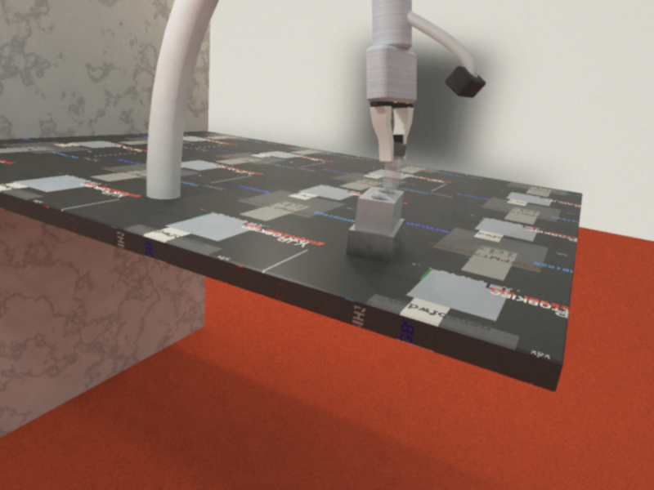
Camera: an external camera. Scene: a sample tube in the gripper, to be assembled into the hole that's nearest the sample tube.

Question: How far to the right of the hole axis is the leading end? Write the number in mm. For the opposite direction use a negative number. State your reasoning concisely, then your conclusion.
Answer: Leading end at (390, 190), hole at (387, 191)
Gap along the axis ≈ 1.9 mm
Pushed straight in, it lands at (389, 192)
Its miss has a component of 2.1 px to the right
Scale that way ≈ 0.76 px/mm
Offset = 2.1 / 0.76 = 2.8 mm
Answer: 2.8
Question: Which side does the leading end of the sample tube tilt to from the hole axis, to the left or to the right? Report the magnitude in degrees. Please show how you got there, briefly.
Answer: Leading end at (390, 190)
50 mm back along its center line: (395, 152)
If it were straight, that would be at (395, 152)
The difference has a component of 0.0 px to the left
At about 0.78 px/mm, that's 0.0 / 0.78 = 0.0 mm
Its top leans asin(0.0 / 50) = 0° that way
Answer: 0°
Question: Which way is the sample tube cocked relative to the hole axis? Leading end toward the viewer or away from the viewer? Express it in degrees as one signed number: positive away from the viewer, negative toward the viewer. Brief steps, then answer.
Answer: If it were straight, the sample tube would be seen about 79° from end-on
It's seen about 79° from end-on
Its top leans 79 - 79 = 0°
Answer: 0
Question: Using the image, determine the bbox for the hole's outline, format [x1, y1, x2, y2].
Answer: [379, 189, 396, 193]
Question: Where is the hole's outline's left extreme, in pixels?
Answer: (379, 190)
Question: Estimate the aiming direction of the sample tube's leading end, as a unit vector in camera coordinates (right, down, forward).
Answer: [-0.10, 0.95, 0.31]
